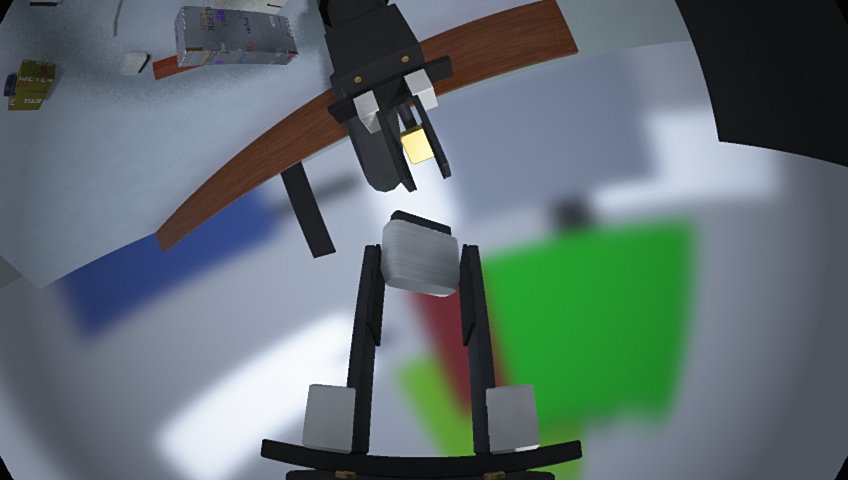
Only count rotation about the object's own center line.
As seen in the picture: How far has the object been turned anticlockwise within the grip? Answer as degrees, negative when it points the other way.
-30
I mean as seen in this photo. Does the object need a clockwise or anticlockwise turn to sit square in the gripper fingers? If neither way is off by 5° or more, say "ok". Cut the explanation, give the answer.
Anticlockwise
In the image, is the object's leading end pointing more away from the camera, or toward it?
Away
